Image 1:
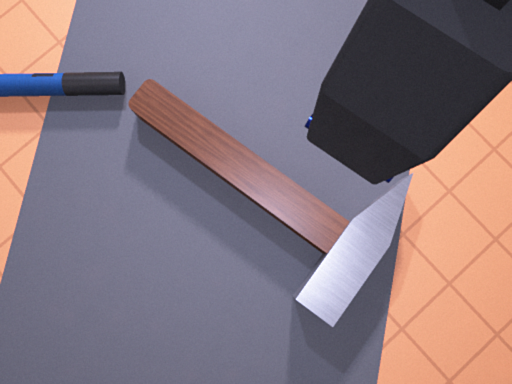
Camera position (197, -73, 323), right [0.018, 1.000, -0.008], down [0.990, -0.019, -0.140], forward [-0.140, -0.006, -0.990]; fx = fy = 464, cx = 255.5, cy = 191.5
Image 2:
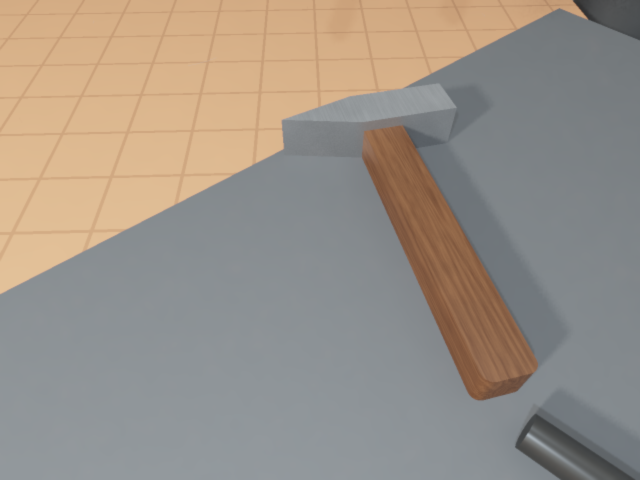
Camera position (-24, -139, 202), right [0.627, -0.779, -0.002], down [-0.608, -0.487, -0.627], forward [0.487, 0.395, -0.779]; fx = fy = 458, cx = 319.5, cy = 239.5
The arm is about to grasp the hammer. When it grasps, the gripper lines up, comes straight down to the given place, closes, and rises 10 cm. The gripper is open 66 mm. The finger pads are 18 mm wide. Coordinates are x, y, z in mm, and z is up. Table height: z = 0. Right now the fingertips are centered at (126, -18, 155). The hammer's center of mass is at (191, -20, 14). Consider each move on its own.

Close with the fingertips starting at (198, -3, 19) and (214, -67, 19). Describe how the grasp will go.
A finger hits the hammer on the way in.

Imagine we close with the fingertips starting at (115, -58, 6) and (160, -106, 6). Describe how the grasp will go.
It swings in the fingers, since they grip too far from its center of mass.

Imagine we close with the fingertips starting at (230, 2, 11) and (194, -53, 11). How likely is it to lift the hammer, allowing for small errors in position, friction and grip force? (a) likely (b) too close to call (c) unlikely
a

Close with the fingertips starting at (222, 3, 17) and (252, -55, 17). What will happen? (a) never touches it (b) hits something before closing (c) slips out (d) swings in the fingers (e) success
c

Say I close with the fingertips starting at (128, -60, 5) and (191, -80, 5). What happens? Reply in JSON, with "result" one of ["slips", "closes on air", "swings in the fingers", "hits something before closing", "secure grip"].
{"result": "swings in the fingers"}

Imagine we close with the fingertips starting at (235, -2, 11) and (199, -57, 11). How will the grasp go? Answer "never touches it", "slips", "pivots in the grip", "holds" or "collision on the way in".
holds
